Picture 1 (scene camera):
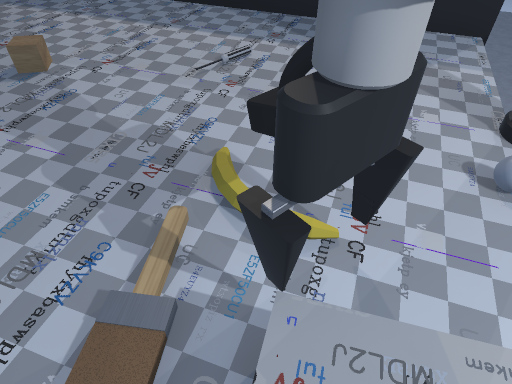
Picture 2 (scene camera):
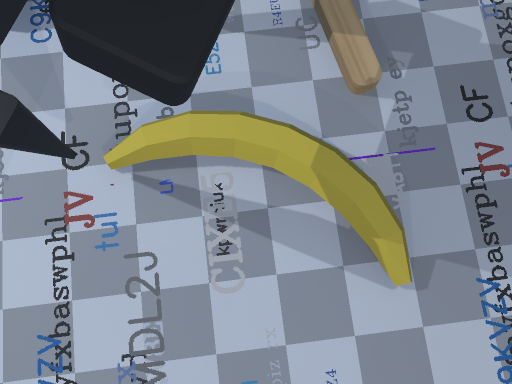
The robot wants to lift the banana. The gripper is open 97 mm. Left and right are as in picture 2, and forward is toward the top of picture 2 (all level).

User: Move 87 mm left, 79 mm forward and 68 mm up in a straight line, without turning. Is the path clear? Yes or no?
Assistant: No
